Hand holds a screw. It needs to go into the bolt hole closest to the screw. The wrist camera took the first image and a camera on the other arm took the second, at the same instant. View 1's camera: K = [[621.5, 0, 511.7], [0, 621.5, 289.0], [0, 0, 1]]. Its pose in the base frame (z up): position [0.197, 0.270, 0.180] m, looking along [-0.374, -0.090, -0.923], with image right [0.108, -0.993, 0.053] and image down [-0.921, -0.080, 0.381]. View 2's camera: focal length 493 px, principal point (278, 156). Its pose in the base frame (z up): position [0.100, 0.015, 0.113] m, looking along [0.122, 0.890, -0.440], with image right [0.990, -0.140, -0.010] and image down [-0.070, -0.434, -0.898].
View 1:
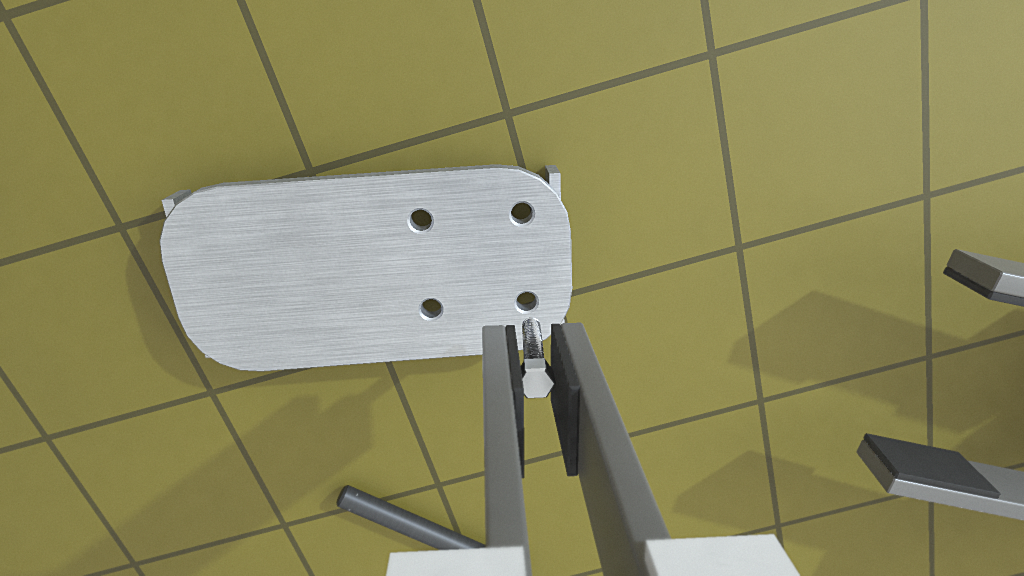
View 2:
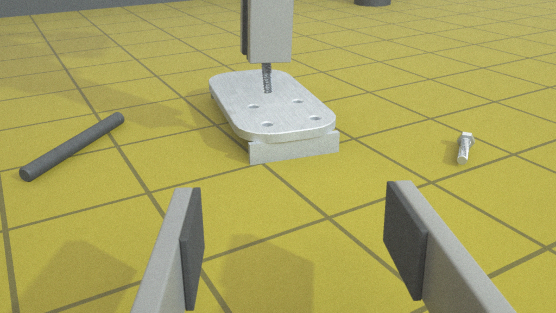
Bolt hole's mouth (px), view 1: (526, 302)
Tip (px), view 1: (531, 325)
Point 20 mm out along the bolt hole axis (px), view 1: (532, 333)
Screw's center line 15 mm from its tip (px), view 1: (533, 354)
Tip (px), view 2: (268, 92)
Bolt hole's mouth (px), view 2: (267, 123)
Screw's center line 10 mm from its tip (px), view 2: (266, 73)
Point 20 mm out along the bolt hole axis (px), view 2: (266, 86)
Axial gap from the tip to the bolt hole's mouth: 17 mm
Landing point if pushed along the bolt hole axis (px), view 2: (268, 123)
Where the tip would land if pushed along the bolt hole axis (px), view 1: (526, 300)
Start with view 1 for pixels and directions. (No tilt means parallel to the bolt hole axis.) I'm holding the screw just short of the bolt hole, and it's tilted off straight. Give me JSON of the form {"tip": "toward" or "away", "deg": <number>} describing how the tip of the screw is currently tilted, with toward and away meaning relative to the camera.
{"tip": "toward", "deg": 2}
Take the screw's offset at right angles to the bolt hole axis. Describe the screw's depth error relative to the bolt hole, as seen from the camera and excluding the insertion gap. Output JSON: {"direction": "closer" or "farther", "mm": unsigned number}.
{"direction": "closer", "mm": 1}
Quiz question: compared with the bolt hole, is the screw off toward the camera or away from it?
Toward it
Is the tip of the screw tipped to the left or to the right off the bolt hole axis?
Right
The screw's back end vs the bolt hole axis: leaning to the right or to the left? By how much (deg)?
3° left
